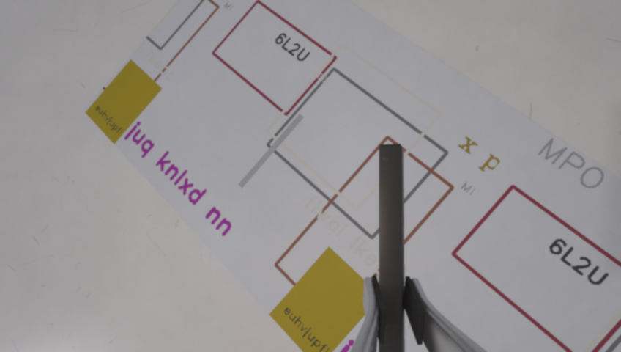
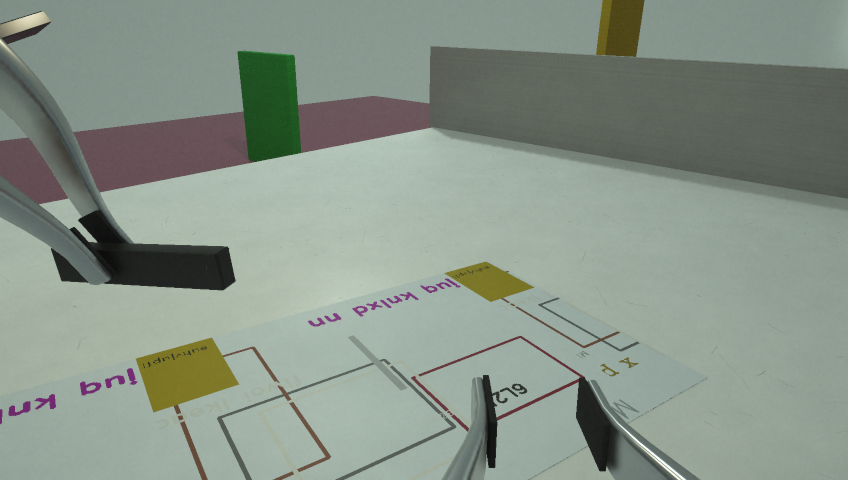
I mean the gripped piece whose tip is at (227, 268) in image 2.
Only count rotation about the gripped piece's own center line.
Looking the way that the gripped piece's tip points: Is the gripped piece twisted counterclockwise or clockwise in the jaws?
counterclockwise

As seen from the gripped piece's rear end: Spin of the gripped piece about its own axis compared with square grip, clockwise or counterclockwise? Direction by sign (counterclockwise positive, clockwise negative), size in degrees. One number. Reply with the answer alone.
14

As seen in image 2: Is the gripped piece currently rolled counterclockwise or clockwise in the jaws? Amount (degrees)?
clockwise, 14°

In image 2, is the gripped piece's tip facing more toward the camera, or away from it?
toward
